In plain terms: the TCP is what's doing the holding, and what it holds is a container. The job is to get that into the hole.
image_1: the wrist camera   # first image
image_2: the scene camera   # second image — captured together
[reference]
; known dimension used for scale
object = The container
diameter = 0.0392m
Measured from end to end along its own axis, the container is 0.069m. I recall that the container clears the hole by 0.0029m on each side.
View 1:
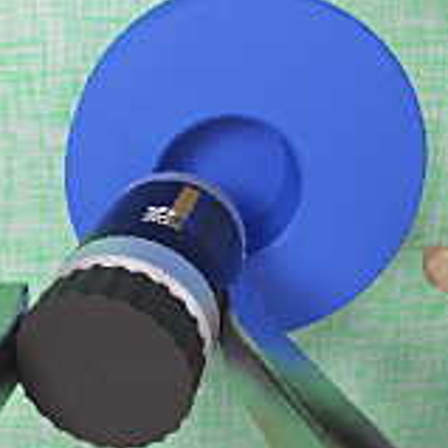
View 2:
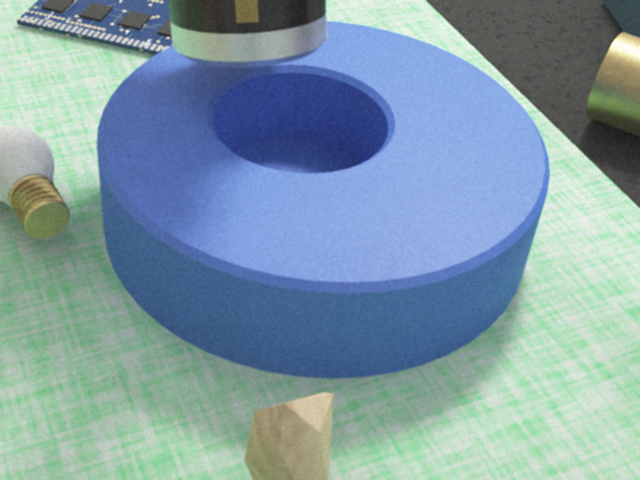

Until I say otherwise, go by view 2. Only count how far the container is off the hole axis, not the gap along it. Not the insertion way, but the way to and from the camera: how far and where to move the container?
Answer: 11.6 mm closer to the camera

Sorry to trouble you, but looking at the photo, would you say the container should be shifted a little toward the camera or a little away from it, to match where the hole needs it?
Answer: toward

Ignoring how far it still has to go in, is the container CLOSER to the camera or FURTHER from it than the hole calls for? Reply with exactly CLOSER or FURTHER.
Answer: FURTHER

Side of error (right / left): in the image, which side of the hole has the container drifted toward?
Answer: Left

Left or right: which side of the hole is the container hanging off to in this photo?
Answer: left

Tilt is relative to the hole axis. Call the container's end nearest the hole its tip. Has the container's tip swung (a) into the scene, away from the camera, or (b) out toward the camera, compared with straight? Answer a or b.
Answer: b

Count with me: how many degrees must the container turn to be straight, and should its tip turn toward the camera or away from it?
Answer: 15 degrees, away from the camera.

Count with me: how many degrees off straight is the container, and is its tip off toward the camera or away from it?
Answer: 15 degrees, toward the camera.

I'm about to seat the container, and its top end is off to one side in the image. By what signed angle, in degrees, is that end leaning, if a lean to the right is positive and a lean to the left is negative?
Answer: -6°
